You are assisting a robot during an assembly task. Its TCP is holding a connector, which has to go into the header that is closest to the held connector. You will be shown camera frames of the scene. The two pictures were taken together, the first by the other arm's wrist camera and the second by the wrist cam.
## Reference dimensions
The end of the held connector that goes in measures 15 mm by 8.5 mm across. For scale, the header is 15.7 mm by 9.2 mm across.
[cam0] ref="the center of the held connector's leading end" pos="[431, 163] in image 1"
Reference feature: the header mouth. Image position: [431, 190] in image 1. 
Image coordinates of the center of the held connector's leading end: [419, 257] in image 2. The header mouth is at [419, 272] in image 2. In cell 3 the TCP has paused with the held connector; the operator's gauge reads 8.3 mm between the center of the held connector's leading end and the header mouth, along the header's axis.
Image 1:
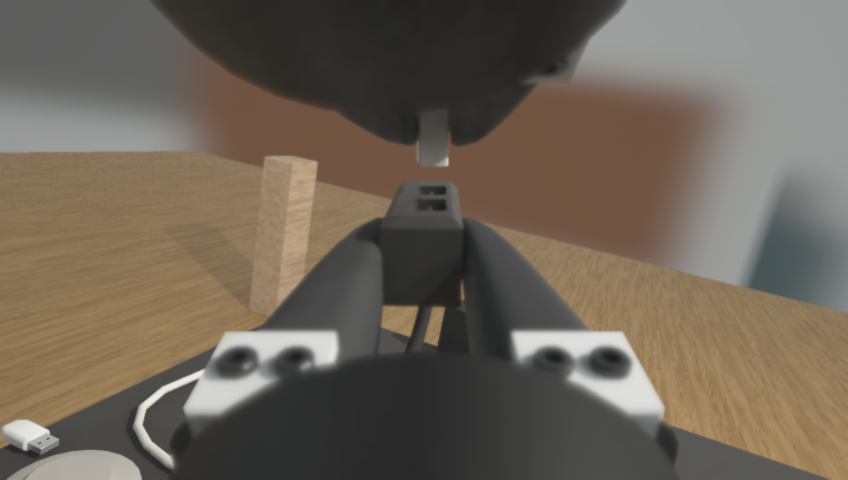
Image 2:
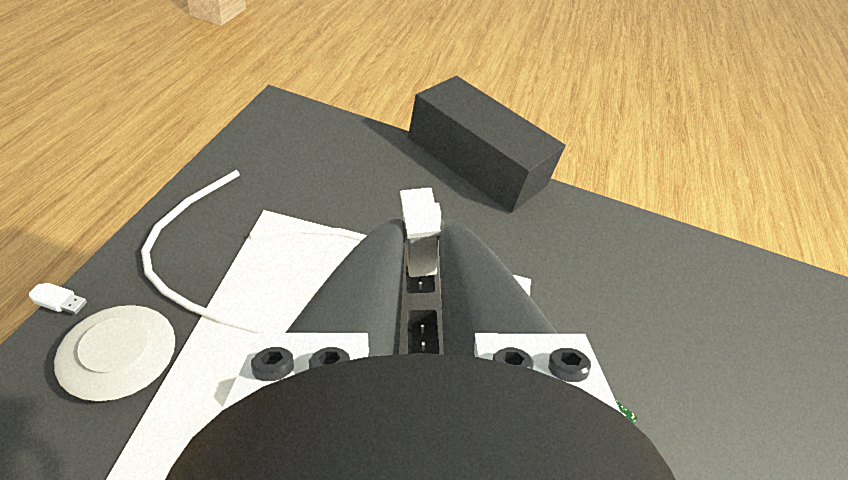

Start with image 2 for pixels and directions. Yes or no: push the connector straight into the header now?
No. Turn the connector 6° clockwise, as seen from its rear end. Then push it straight in.

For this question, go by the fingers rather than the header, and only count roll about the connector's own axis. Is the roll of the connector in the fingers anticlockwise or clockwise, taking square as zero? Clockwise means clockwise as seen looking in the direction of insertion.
Anticlockwise
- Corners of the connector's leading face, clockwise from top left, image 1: [416, 160], [443, 160], [448, 166], [419, 166]
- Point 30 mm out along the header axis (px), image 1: [432, 90]
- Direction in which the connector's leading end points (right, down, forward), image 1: [-0.01, 0.96, 0.27]
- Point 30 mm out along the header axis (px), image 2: [419, 210]
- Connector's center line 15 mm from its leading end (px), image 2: [419, 225]
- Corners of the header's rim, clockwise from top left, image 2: [405, 254], [432, 253], [435, 292], [406, 293]
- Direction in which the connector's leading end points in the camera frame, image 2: [0.00, 0.63, 0.77]
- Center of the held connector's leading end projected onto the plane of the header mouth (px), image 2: [420, 272]
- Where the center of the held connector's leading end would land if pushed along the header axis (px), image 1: [431, 190]
